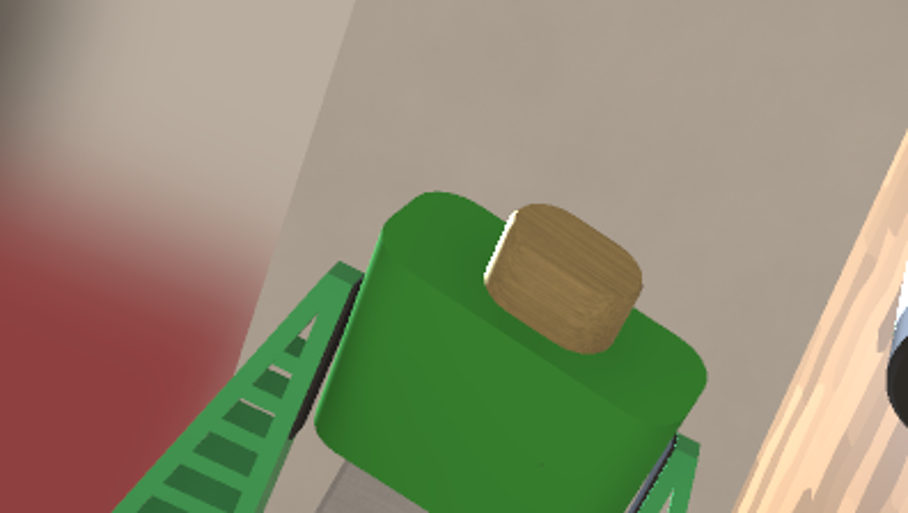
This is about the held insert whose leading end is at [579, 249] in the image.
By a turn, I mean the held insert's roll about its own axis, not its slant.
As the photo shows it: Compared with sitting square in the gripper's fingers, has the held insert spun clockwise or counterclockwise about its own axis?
Clockwise
